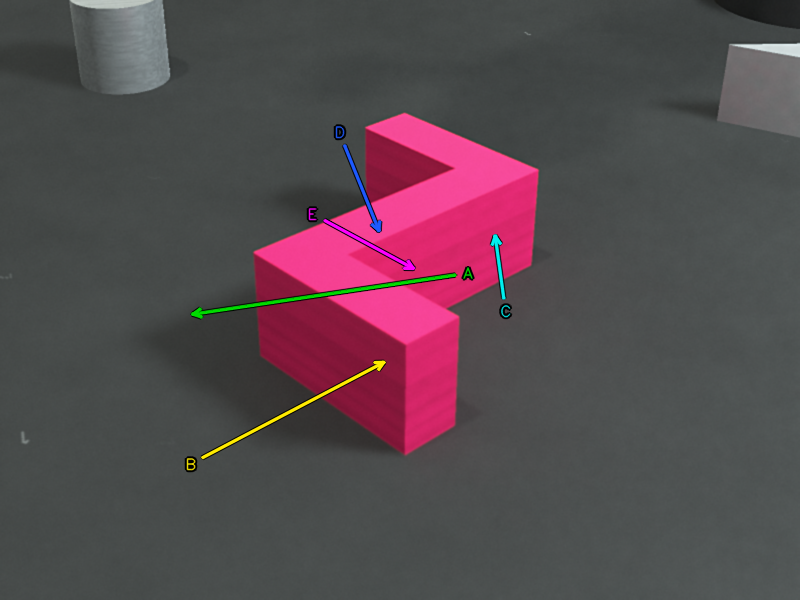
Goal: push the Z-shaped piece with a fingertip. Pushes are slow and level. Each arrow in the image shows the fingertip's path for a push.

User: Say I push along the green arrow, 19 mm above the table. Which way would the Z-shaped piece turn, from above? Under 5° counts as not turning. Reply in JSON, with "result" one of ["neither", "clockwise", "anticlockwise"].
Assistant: {"result": "clockwise"}
